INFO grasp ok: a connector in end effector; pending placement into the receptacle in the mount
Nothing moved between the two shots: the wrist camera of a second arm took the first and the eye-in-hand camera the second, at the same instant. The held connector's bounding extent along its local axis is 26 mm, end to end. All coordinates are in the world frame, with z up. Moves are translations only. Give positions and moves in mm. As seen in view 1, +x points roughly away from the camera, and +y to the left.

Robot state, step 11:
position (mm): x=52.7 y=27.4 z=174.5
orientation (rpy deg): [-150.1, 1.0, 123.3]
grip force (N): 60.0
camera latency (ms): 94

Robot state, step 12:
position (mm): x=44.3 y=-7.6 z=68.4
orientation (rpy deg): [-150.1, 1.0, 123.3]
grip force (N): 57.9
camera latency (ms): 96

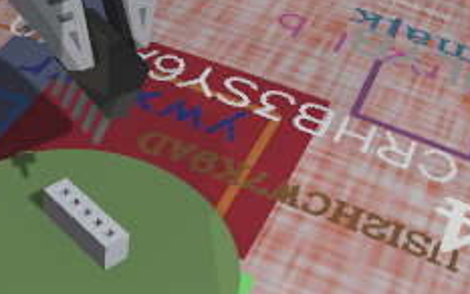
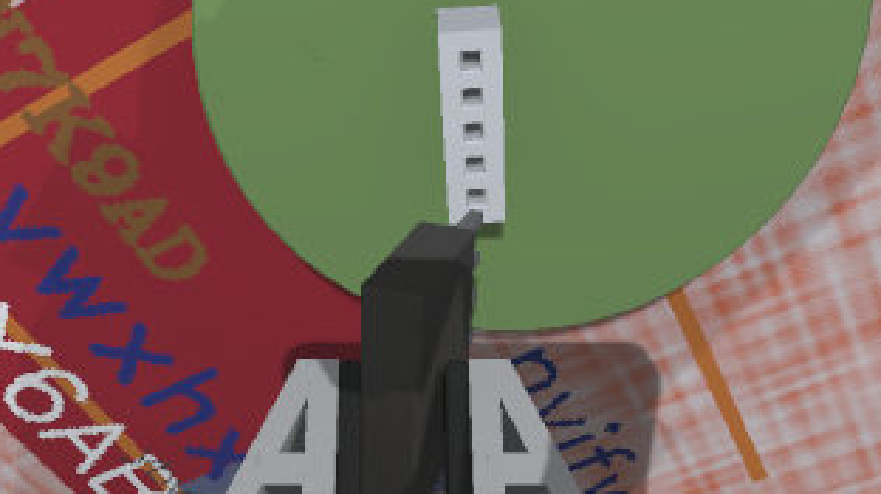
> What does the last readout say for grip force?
57.9 N
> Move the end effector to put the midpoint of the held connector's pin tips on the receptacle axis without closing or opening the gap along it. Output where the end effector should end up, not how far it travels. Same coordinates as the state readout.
x=37.1 y=-11.0 z=68.4
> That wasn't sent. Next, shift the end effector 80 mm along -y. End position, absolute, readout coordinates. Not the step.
x=44.3 y=-87.6 z=68.4
